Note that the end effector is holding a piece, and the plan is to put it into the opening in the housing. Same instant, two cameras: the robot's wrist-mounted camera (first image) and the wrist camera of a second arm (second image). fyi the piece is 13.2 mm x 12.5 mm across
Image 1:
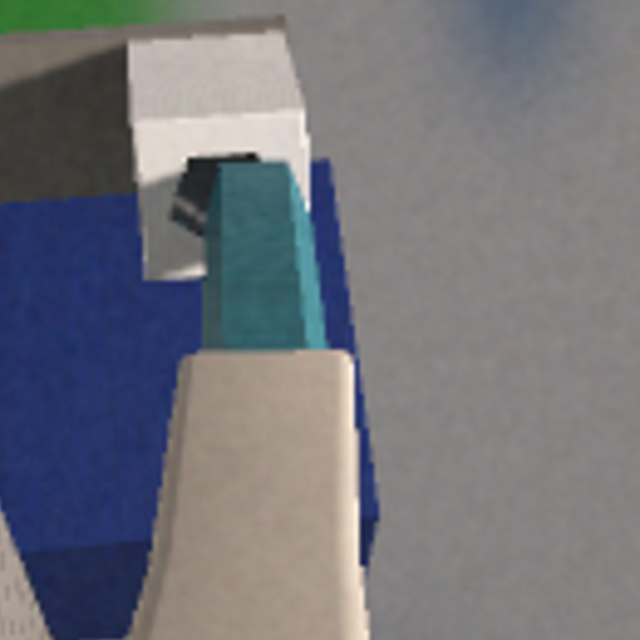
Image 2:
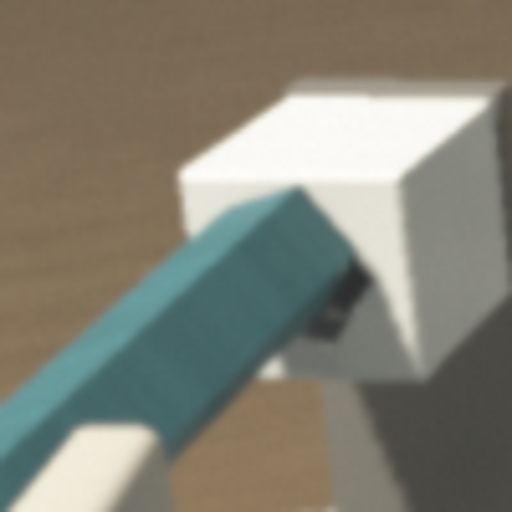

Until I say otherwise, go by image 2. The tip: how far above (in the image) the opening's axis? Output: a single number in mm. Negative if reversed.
3.8
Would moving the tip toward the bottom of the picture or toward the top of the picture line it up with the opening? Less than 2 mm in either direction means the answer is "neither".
down
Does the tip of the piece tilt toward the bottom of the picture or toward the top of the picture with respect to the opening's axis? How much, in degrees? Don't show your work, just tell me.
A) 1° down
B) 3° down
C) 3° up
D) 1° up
C
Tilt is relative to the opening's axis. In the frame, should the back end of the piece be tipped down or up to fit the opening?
up
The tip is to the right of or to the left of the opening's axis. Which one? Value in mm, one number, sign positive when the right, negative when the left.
-0.1
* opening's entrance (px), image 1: (224, 198)
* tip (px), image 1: (256, 202)
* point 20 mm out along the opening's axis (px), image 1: (236, 275)
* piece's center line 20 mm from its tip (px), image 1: (260, 280)
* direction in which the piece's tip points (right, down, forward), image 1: [-0.08, -0.47, 0.88]
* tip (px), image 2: (288, 248)
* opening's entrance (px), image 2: (300, 279)
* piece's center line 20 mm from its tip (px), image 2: (203, 329)
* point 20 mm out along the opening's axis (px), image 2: (216, 349)
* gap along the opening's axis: 1.9 mm
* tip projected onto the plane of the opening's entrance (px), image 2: (296, 242)
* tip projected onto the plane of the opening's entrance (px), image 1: (254, 196)
